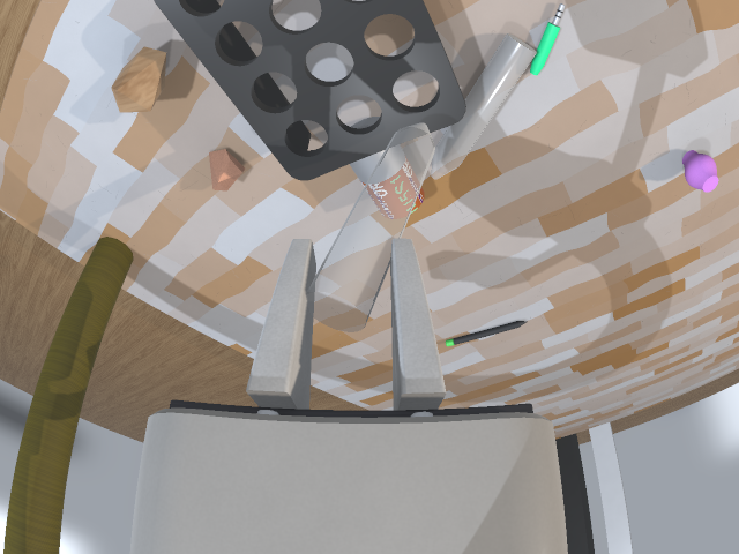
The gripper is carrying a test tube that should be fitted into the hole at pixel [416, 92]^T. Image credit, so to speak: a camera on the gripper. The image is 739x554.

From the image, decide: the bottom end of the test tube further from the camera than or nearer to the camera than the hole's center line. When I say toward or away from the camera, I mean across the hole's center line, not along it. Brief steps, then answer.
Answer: Tip at (422, 127), hole at (416, 92)
Gap along the axis ≈ 11.3 mm
Pushed straight in, it lands at (419, 115)
Its miss has a component of 24.1 px further from the camera
Scale that way ≈ 1.8 px/mm
Offset = 24.1 / 1.8 = 13.4 mm
So: Further
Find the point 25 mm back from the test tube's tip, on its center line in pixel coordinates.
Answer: (408, 155)
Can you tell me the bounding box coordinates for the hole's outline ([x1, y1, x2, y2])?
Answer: [392, 70, 440, 112]
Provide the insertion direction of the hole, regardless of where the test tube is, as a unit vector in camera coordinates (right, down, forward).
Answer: [0.00, -0.78, 0.62]
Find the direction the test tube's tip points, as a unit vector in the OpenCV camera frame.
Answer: [0.33, -0.75, 0.57]
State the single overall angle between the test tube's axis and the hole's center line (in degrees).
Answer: 19
